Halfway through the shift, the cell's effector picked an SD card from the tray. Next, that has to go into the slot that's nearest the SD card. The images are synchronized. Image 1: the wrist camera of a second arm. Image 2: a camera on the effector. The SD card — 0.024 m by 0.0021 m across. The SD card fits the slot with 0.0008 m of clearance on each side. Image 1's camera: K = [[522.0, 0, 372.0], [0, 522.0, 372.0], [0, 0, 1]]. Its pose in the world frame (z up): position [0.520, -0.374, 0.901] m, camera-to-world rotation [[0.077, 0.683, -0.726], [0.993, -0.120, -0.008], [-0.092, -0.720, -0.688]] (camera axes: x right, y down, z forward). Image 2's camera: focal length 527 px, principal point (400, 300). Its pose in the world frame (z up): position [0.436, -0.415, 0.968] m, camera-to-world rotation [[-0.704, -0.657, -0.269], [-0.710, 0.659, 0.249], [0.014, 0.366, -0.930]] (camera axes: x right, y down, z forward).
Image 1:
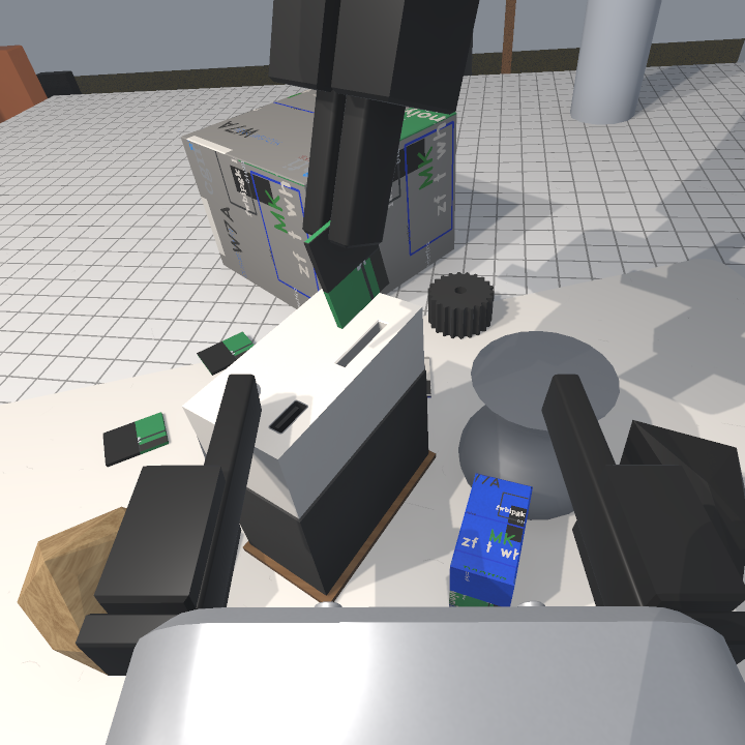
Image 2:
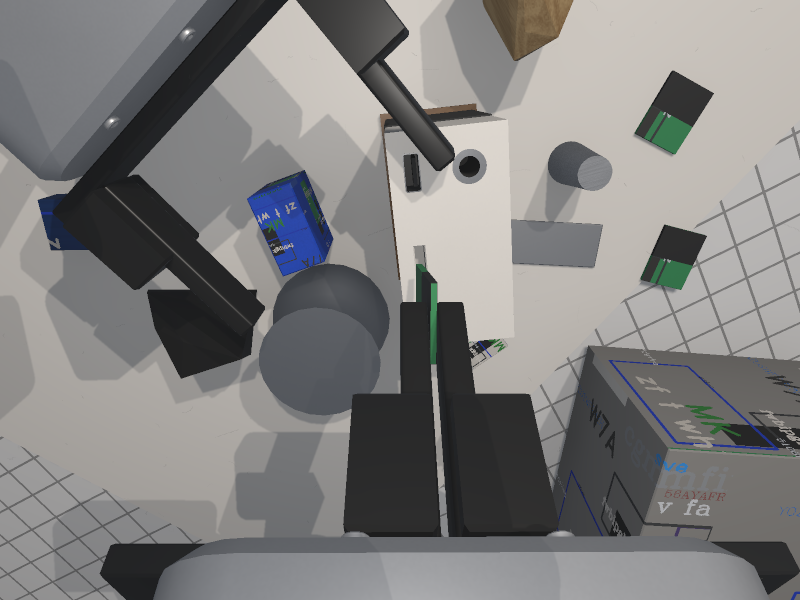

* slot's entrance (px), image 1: (362, 342)
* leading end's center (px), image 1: (364, 305)
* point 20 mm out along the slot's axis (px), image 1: (355, 294)
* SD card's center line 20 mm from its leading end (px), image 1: (347, 254)
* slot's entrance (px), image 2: (422, 280)
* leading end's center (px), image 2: (418, 298)
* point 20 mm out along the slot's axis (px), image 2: (425, 300)
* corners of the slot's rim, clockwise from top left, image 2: (414, 247), (424, 246), (430, 311), (420, 312)
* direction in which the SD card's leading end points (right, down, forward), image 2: [-0.10, -0.23, 0.97]
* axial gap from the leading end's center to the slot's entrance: 16 mm
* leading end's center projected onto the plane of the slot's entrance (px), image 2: (416, 283)
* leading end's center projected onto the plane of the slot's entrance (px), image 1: (369, 342)

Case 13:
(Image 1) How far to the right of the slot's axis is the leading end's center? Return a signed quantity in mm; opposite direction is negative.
2

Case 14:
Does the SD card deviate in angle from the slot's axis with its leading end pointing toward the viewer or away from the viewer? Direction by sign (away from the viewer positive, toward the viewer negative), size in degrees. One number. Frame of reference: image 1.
2

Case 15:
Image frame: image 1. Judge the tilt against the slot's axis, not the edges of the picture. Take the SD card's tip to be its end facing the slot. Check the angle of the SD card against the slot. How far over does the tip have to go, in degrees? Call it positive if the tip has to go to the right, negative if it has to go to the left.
-9°

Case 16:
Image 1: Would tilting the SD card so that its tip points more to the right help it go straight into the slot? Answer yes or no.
no

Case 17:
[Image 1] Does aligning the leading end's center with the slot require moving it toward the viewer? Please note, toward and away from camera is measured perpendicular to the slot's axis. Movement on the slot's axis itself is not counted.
no

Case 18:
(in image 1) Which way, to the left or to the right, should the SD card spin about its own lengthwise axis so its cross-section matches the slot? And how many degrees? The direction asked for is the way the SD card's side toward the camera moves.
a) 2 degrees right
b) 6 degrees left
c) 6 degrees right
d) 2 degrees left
c
